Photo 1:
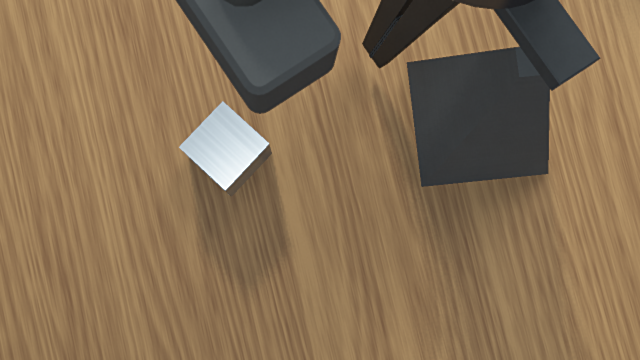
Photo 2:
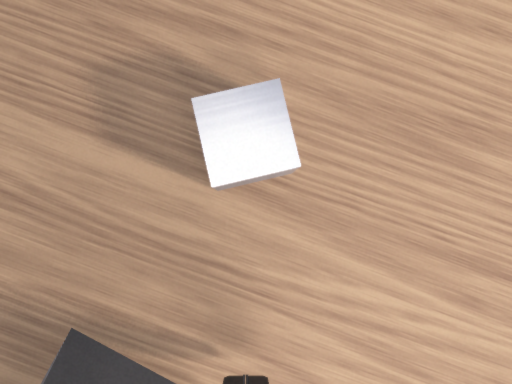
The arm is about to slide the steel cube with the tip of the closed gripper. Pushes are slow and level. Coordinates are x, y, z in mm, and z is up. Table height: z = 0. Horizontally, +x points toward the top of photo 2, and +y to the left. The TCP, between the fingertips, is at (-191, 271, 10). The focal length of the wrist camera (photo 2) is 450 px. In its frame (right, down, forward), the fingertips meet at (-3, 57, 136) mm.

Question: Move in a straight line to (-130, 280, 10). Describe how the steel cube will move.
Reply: It slides, and turns clockwise by about 10° (seen from above).
